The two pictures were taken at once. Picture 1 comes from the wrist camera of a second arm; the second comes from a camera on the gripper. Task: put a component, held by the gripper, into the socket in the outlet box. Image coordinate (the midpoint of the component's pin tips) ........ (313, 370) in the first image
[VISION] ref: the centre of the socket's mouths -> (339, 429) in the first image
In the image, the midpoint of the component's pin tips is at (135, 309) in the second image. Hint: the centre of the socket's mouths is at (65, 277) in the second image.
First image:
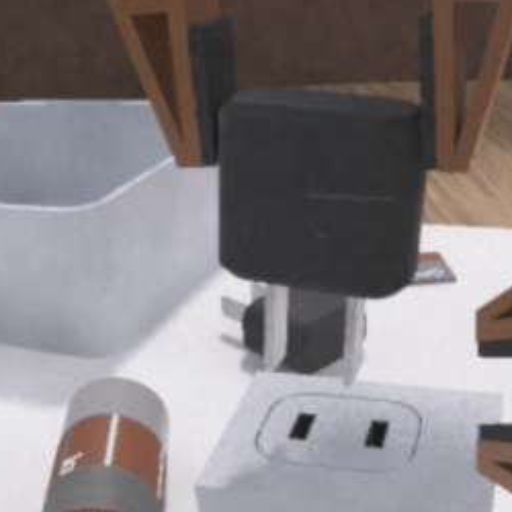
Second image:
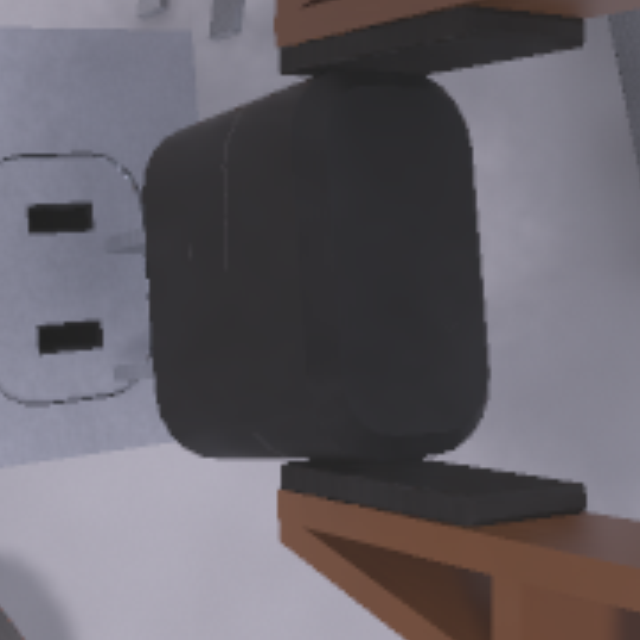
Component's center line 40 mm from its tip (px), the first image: (325, 122)
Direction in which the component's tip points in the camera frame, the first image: [-0.07, 0.85, 0.51]
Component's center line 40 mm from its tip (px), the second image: (381, 263)
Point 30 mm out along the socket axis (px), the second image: (224, 262)
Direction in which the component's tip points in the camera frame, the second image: [-0.45, 0.09, 0.89]
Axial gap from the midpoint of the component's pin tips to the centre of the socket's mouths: 12 mm
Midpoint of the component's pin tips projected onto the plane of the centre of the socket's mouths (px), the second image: (79, 312)
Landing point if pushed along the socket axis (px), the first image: (315, 432)
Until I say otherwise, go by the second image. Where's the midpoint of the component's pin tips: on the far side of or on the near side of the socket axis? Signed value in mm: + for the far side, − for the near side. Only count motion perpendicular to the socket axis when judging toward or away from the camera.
1
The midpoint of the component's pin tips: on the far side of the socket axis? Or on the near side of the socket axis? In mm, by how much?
Far side, 1 mm
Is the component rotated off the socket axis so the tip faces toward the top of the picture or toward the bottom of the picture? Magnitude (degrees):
Down, 4°
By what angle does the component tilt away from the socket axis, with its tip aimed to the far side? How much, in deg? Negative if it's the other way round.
3
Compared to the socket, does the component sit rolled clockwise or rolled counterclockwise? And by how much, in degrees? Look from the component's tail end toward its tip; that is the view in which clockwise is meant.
Clockwise, 3°
